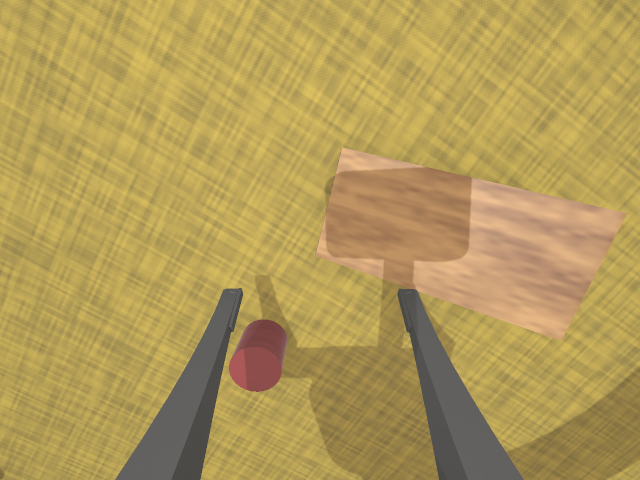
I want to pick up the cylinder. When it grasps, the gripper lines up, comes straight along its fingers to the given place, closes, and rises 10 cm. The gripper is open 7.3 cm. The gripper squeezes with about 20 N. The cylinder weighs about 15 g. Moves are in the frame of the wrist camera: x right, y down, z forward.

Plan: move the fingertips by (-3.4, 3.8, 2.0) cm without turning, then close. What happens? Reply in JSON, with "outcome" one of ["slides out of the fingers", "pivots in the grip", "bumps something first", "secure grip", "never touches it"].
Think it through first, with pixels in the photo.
Open fingertips: (188, 355) and (324, 355)
Their height above the table: 2.4 cm
Way in: clear.
The fingers overlap it by 0.5 cm from their tips.
Width at the pads: 2.7 cm
Once gripped, the pads press on it about 10° from head-on.
Weight: about 15 g
Center of mass: (260, 353)
The pads can hold that.
Answer: {"outcome": "secure grip"}

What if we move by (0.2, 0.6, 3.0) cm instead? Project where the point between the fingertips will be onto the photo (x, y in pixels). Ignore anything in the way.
(322, 293)

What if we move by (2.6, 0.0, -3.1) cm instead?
(391, 305)

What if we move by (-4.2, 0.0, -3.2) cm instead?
(205, 306)

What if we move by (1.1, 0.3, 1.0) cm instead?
(342, 294)
